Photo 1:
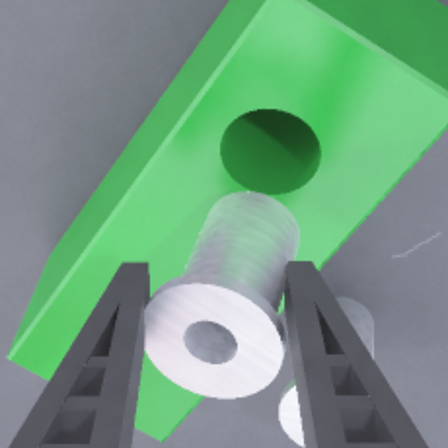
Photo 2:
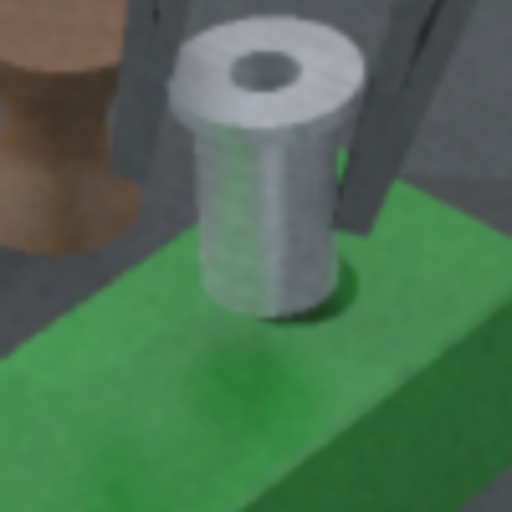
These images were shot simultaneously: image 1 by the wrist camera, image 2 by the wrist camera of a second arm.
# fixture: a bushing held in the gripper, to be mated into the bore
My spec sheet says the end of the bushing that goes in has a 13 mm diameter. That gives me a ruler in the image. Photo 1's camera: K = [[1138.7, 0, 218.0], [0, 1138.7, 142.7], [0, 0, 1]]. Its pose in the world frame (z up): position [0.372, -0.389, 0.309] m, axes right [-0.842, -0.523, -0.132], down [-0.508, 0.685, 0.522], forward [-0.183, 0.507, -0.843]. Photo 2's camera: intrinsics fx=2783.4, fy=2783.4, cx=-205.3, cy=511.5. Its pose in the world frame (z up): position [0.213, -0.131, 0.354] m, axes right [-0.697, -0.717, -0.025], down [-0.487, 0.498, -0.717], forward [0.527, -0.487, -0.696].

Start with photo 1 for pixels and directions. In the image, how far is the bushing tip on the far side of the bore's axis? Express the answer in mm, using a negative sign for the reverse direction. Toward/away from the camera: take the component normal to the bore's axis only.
8.4
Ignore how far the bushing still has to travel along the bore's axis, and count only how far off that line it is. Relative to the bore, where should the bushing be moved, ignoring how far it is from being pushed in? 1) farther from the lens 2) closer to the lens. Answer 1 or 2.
2
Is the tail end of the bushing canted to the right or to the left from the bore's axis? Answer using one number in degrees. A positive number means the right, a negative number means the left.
-7
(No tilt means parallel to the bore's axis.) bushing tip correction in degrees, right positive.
-7
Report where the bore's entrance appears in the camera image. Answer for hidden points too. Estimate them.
(270, 152)
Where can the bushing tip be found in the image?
(253, 231)
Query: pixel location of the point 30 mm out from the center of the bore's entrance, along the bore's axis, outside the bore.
(245, 290)
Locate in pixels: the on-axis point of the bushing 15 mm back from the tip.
(226, 300)
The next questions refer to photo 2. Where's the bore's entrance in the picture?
(288, 280)
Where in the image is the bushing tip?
(270, 273)
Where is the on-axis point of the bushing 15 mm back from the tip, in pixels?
(266, 145)
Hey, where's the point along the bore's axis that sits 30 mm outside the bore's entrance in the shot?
(320, 27)
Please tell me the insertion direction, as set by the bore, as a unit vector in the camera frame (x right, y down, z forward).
[0.03, 0.72, 0.70]
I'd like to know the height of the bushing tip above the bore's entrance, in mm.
7.2
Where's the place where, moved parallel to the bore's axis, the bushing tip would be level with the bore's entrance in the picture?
(263, 331)
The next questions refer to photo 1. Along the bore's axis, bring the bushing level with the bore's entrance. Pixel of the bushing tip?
(258, 201)
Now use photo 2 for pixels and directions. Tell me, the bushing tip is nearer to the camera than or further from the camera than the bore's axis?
nearer
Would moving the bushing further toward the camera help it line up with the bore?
No
